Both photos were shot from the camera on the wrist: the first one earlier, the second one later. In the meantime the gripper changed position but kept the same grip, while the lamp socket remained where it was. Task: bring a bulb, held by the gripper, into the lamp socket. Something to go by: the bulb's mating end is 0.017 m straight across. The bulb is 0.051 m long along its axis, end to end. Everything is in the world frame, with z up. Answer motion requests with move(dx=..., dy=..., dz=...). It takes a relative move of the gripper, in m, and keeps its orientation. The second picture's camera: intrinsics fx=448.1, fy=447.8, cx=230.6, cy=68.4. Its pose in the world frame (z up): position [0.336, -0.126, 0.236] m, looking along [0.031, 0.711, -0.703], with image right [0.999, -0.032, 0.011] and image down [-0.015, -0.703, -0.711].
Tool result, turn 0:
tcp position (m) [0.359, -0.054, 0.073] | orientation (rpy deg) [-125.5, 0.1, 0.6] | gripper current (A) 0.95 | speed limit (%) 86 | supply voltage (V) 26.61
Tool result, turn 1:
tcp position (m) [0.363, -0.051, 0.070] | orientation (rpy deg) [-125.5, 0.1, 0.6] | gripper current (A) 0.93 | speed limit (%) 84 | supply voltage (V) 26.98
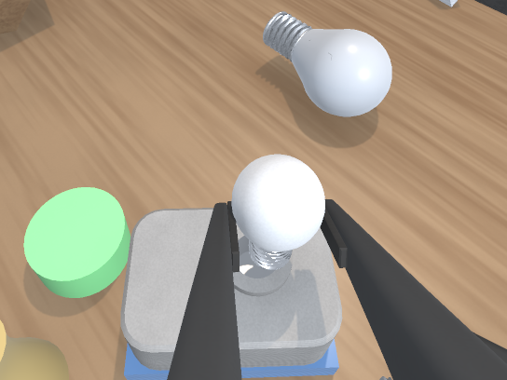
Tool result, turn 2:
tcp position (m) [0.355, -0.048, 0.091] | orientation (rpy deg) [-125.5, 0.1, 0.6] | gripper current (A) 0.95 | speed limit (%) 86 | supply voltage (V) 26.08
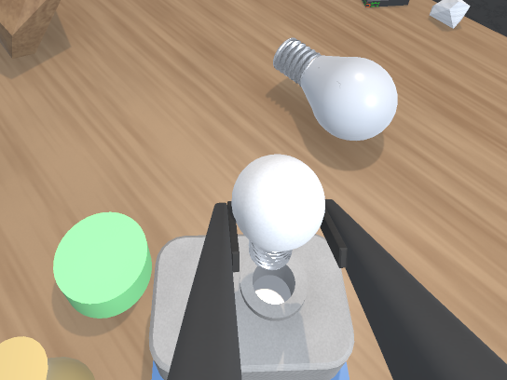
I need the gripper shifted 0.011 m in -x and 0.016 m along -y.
move(dx=-0.011, dy=-0.016, dz=0.000)
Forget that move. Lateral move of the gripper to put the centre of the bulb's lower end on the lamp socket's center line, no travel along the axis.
move(dx=0.003, dy=-0.004, dz=0.000)
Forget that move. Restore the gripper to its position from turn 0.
move(dx=0.004, dy=-0.006, dz=-0.018)
